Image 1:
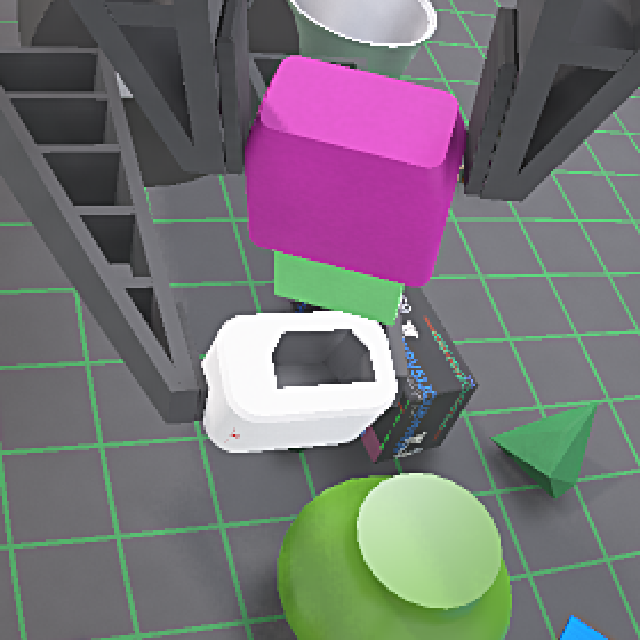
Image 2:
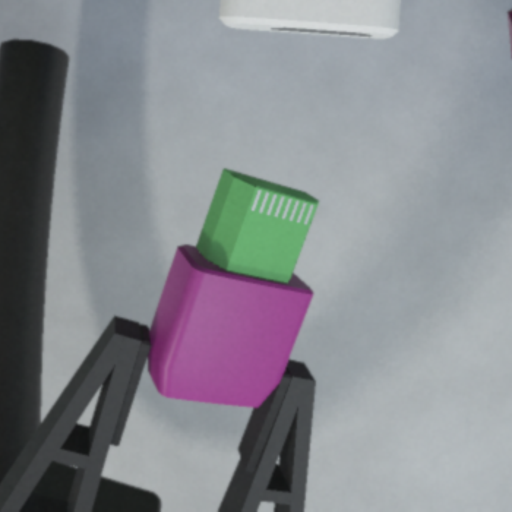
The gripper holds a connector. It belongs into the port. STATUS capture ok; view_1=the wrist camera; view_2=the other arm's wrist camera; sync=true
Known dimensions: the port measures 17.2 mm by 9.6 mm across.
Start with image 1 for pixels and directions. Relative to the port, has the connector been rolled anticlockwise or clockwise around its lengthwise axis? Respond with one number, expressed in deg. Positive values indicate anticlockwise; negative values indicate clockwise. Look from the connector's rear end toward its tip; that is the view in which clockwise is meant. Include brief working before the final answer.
Across its tip, its midline runs from [284, 267] to [401, 297]
Matched to the port, that would run from [282, 292] to [401, 273]
So it's rolled about 27° clockwise
Final answer: -27
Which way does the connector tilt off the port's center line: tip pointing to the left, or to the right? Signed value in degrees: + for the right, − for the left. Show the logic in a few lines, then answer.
Tip at [342, 282]
30 mm back along its center line: [355, 160]
If it were straight, that would be at [428, 166]
The difference has a component of 71.4 px to the left
At about 8.4 px/mm, that's 71.4 / 8.4 = 8.5 mm
Its rear end leans asin(8.5 / 30) = 16° that way, so its tip points to the right
Final answer: +16
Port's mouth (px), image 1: [322, 357]
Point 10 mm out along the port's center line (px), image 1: [342, 332]
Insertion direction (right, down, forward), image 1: [-0.35, 0.39, 0.85]
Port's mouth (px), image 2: [321, 31]
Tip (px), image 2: [276, 187]
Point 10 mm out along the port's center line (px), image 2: [317, 91]
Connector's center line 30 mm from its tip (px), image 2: [219, 343]
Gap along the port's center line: 26.5 mm
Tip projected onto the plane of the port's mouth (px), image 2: [287, 29]
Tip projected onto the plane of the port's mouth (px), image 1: [288, 355]
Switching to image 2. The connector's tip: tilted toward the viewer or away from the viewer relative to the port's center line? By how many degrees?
Away, 3°
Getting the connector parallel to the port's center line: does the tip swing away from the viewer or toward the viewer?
Toward
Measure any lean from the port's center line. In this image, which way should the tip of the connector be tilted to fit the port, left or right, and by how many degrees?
Left, 16 degrees
